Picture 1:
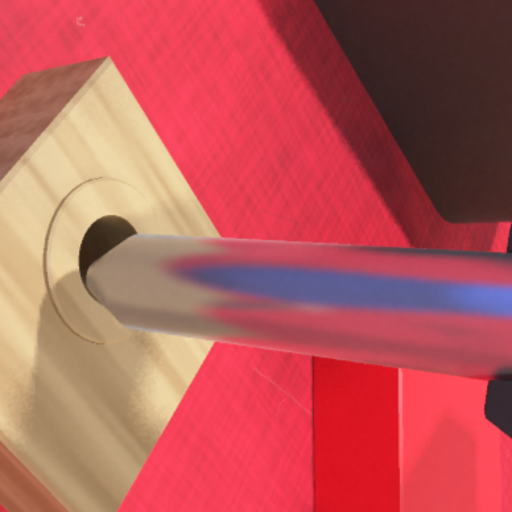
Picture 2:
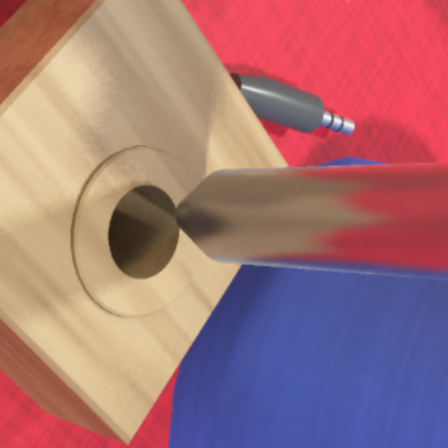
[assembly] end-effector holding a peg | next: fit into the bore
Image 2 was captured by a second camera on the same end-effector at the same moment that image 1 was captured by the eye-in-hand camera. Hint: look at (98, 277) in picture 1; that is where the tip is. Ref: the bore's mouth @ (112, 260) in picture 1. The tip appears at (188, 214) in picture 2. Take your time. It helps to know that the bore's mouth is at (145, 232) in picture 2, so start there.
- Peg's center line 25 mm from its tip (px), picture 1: (248, 292)
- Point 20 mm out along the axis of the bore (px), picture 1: (221, 260)
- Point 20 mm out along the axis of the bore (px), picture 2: (250, 245)
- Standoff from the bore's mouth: 2.9 mm
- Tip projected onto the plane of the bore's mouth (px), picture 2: (174, 213)
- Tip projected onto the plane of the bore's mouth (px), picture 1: (84, 277)
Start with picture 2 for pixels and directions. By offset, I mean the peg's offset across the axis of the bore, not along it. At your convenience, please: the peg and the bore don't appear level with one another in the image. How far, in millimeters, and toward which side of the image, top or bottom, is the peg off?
Toward the top, 3.1 mm
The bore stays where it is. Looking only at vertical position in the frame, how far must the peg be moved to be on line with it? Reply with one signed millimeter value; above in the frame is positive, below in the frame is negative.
-3.1 mm
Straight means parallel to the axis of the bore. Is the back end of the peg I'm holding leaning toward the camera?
Yes.
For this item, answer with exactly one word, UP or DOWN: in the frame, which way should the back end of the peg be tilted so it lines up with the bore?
DOWN
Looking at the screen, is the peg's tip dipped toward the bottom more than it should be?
Yes
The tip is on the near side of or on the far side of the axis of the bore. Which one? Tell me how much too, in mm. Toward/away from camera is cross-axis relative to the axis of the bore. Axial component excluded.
5.1 mm to the far side
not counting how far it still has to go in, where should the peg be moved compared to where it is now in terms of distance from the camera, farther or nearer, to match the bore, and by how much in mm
nearer, 5.1 mm
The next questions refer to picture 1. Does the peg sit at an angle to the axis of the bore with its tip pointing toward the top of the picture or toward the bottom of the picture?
Up
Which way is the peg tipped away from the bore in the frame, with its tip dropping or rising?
rising
